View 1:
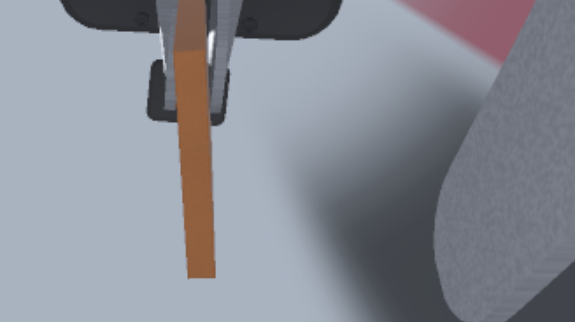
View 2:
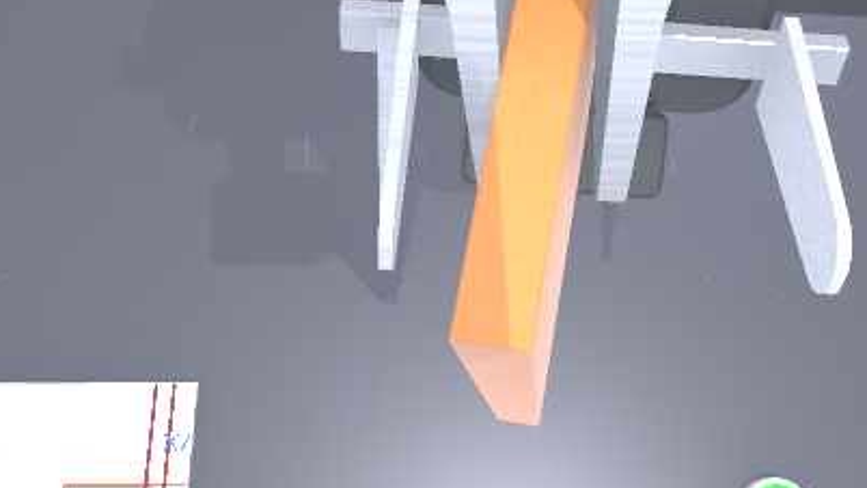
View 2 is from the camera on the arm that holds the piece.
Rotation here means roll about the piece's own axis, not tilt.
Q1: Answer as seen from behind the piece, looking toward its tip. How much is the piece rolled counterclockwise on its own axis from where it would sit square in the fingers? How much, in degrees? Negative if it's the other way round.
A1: -8
